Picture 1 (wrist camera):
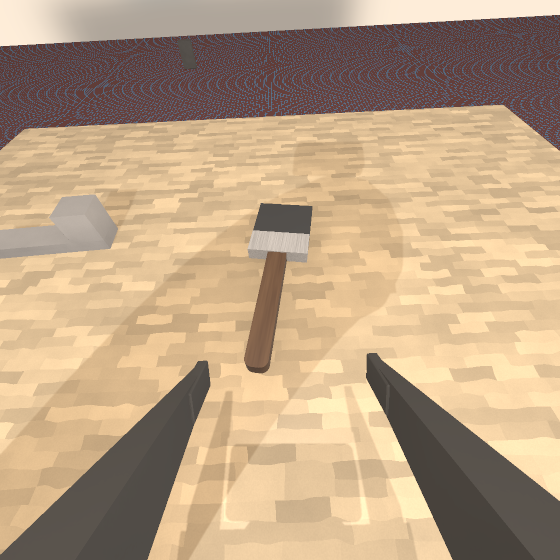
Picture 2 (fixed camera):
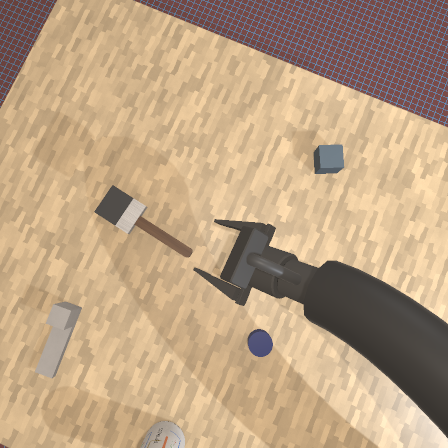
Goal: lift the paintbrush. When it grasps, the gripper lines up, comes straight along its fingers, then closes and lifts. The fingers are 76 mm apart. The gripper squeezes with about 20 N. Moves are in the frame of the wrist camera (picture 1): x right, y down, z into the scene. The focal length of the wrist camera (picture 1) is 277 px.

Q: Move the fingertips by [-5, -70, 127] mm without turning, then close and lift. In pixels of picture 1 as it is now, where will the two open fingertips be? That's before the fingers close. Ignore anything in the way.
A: [238, 254] and [318, 250]

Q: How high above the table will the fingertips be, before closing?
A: 12 mm

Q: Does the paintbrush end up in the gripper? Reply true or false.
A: true
